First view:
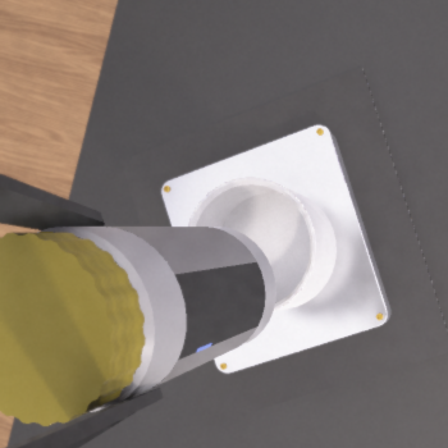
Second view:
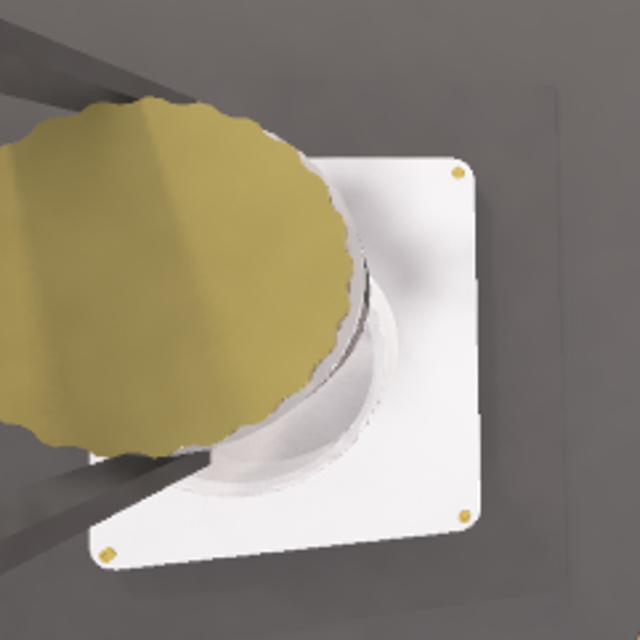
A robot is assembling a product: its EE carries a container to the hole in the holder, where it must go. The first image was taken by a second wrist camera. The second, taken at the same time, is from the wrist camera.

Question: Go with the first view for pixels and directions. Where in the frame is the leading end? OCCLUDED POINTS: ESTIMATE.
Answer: (221, 287)

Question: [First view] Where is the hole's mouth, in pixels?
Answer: (248, 246)

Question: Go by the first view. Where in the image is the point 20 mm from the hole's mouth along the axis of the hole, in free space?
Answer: (230, 244)

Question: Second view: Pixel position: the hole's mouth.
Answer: (246, 364)

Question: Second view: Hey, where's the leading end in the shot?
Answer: (247, 296)

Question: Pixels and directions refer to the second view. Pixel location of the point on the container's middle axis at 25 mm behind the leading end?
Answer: (231, 292)

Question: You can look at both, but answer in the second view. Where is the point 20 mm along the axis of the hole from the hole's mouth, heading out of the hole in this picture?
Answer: (227, 372)

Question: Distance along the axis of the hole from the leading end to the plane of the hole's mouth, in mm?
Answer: 29 mm

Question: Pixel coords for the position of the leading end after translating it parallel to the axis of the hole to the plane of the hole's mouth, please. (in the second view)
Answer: (272, 293)

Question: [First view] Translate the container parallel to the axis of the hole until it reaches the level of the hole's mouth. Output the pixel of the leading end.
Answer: (248, 285)

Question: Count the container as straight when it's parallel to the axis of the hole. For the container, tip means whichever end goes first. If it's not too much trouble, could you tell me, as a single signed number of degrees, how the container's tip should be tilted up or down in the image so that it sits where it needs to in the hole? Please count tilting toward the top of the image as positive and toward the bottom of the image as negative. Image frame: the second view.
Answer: +4°

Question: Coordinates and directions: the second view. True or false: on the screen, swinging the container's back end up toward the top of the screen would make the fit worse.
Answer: True

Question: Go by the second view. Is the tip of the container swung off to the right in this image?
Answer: No.

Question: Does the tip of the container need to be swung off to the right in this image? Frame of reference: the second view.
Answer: Yes.

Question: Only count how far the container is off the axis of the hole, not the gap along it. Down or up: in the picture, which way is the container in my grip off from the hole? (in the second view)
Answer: up
